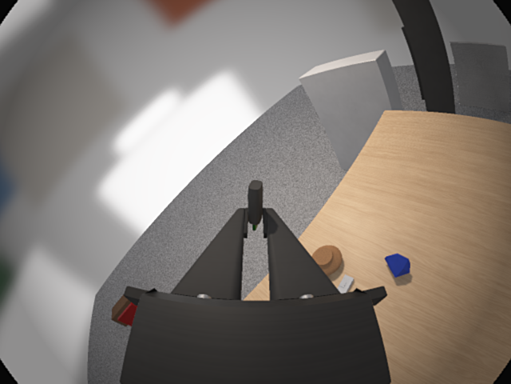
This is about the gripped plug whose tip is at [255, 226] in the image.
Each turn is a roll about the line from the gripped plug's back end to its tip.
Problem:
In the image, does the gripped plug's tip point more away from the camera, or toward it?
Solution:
Away
